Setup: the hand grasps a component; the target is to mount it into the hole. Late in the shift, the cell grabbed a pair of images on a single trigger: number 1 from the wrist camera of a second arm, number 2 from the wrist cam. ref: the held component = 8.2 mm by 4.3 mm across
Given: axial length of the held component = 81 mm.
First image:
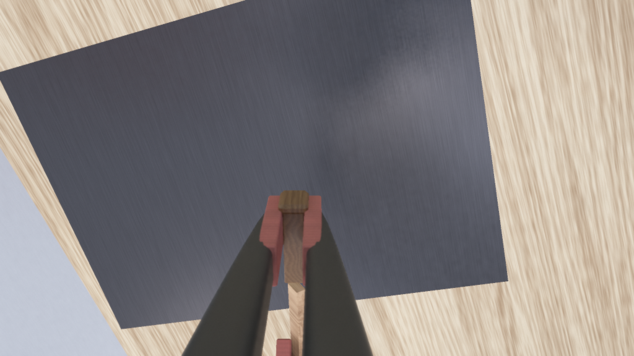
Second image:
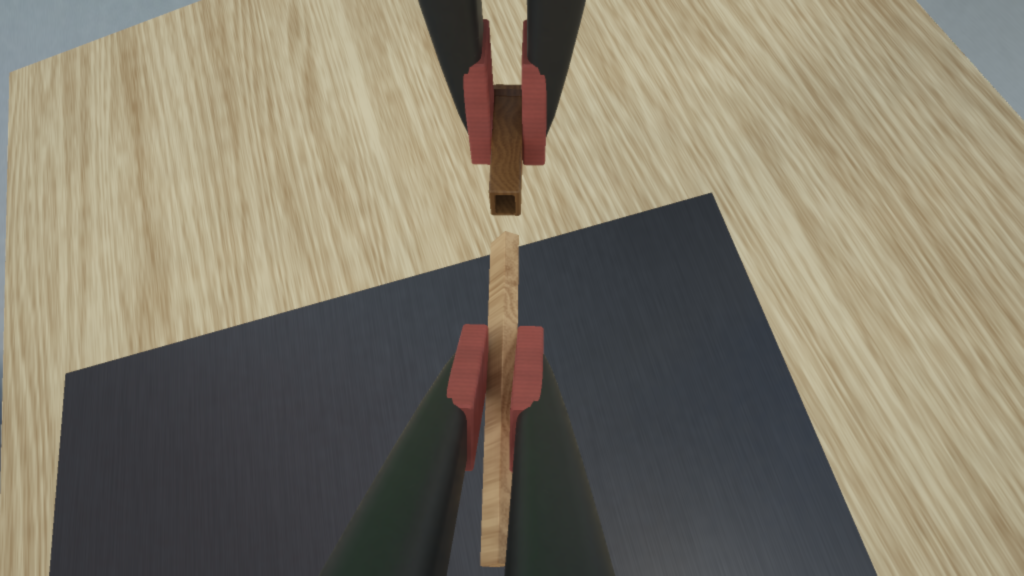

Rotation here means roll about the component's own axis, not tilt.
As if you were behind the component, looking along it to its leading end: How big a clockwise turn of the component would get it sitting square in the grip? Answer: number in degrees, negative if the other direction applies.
-31
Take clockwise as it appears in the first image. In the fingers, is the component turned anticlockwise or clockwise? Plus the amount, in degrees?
31 deg anticlockwise
